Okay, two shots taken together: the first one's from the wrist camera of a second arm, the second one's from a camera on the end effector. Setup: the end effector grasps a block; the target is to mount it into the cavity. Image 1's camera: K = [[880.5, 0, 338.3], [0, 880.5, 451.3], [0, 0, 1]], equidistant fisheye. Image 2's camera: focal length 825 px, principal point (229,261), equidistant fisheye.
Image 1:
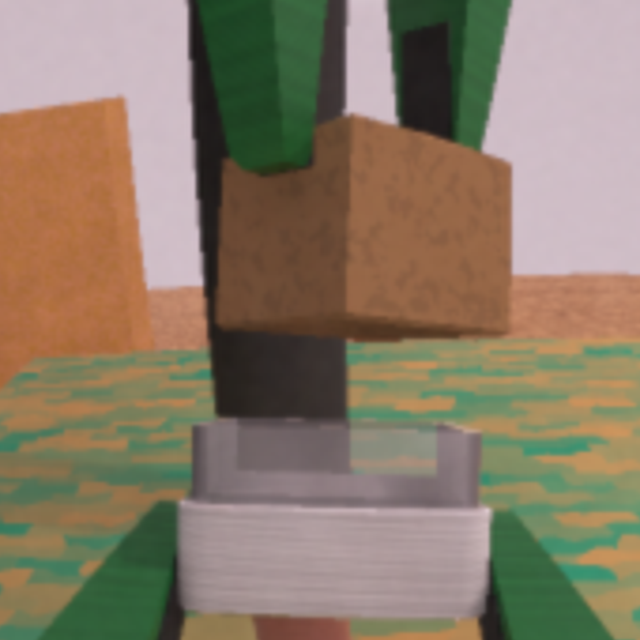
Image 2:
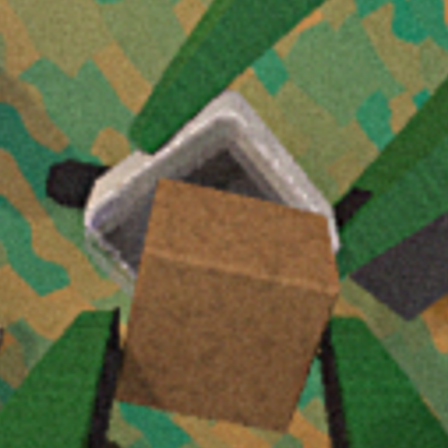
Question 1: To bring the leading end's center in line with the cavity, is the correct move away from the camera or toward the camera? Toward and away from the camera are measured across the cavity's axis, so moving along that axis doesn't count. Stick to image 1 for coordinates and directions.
Away
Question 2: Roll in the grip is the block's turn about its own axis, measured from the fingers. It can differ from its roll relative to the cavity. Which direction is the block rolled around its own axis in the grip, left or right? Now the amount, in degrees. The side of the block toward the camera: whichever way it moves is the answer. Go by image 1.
Left, 12.4°
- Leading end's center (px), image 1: (360,331)
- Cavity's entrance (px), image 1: (337,423)
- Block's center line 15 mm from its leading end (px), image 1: (364,226)
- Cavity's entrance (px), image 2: (210,257)
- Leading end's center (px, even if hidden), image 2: (223,266)
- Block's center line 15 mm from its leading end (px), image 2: (222,312)
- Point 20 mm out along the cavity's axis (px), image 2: (208,314)
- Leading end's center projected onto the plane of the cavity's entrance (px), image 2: (224,231)
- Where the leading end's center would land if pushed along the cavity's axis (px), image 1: (358,425)
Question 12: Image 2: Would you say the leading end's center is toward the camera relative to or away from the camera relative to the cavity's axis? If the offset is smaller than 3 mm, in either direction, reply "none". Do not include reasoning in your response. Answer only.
Toward
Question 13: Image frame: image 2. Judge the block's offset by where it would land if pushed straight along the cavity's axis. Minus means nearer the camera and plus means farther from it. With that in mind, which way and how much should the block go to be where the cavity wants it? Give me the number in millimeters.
+5.9 mm
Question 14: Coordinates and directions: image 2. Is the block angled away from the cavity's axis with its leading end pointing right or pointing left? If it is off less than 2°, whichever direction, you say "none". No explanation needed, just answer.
none
